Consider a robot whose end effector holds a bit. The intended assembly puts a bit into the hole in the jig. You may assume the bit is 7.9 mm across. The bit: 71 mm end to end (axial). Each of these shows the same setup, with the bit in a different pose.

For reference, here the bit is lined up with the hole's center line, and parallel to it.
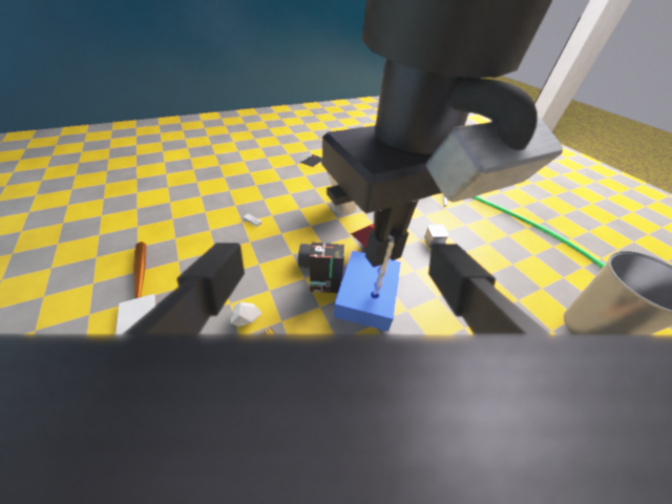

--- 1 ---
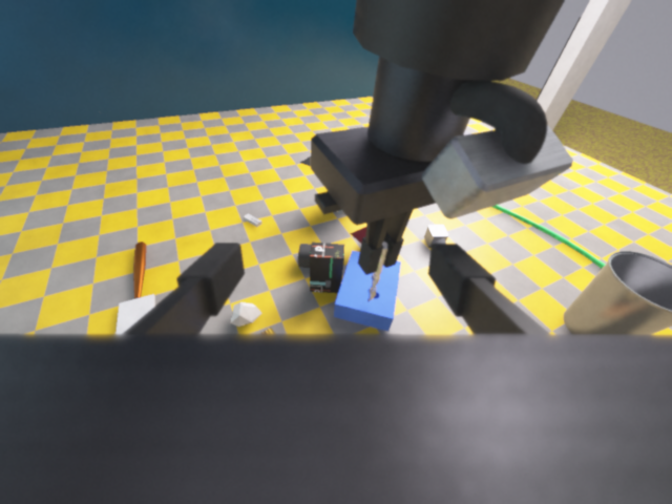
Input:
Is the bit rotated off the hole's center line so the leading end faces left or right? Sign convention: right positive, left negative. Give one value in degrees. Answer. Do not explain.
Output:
0
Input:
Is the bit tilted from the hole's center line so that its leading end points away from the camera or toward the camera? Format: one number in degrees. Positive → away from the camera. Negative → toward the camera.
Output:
0
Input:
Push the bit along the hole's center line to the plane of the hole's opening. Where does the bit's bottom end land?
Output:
[368, 304]

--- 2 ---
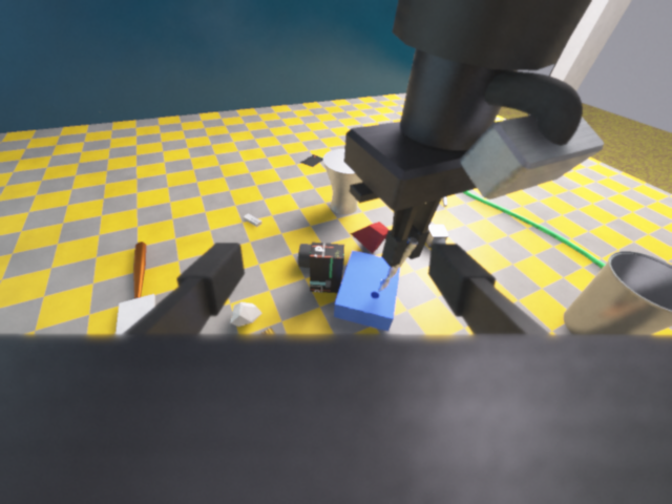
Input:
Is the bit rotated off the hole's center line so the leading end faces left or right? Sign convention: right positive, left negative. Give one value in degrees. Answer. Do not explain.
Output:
-11
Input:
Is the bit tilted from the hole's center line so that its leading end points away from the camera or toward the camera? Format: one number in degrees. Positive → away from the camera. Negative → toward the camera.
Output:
0
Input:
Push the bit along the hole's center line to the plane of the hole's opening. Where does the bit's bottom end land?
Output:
[378, 294]

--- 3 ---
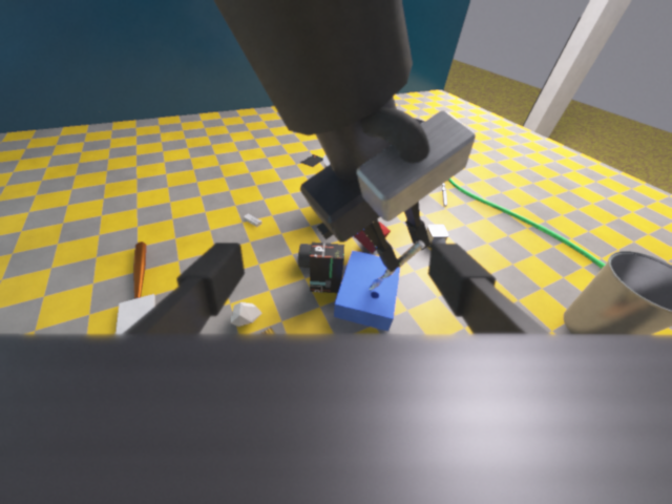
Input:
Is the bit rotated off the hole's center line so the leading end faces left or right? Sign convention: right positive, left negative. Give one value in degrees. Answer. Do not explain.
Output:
-27
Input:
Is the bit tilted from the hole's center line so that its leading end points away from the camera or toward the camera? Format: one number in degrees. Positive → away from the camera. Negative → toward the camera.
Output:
-11
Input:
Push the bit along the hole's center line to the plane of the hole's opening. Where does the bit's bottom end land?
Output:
[370, 288]

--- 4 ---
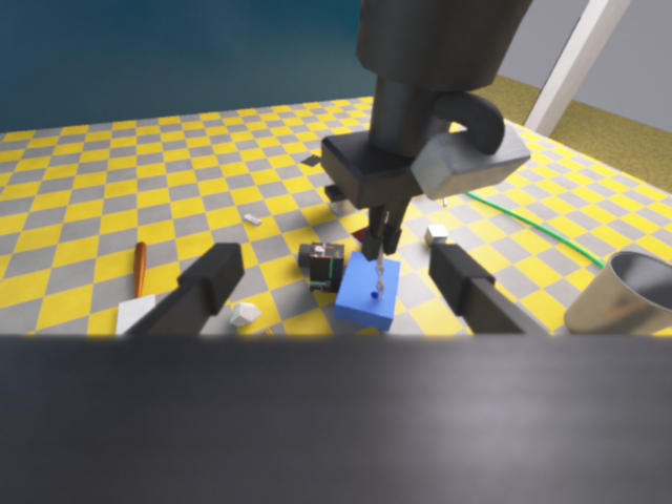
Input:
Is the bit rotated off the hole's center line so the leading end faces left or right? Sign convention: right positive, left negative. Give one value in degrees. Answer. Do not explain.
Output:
15
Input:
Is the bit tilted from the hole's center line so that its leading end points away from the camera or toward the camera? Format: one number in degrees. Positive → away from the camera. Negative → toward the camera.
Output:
-21
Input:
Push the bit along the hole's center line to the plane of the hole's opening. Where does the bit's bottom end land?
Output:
[380, 299]

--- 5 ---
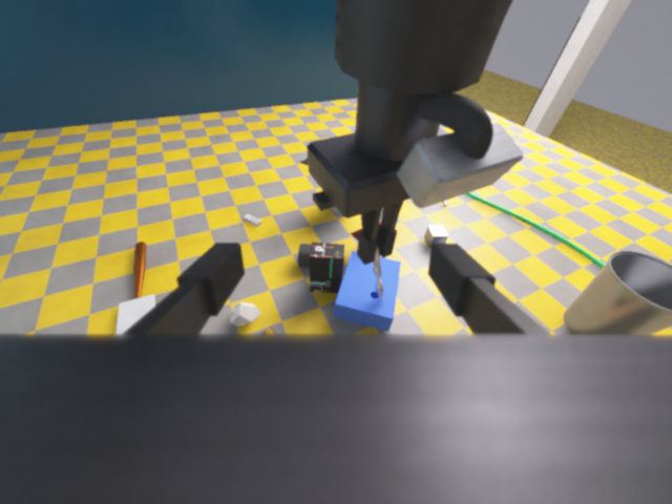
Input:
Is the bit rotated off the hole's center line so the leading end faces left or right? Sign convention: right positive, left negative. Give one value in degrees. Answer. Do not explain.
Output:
19
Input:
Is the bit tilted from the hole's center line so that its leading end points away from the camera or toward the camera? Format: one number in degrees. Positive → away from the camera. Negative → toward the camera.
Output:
-18
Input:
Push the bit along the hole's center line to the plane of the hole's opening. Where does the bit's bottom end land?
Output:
[380, 301]

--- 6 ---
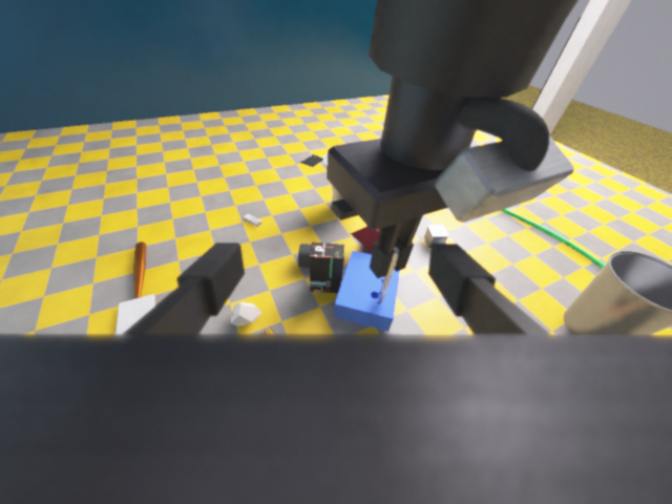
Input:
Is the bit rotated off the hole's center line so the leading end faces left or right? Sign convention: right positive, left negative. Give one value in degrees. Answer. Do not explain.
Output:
0
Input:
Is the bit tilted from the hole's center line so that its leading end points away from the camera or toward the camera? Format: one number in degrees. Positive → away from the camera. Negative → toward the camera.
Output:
0
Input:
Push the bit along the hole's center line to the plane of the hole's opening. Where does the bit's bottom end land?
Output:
[379, 301]

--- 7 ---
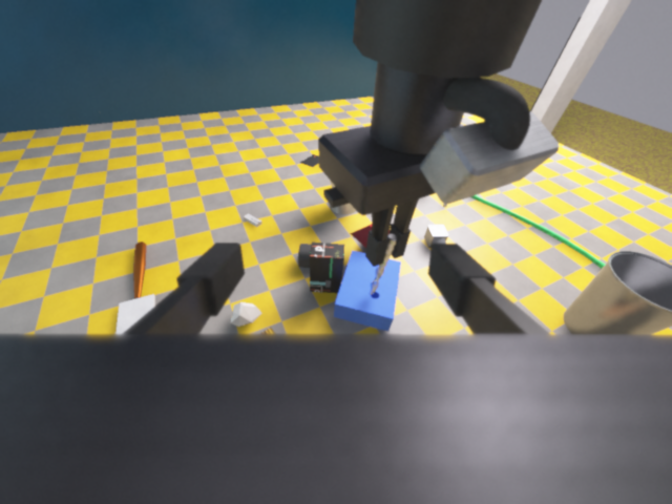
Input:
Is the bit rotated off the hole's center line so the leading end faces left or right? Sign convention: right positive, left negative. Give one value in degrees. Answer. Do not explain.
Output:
-4
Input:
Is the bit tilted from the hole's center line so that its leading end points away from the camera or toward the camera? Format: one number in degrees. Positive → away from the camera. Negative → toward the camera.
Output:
-4
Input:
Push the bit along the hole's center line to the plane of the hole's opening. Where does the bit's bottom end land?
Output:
[370, 296]
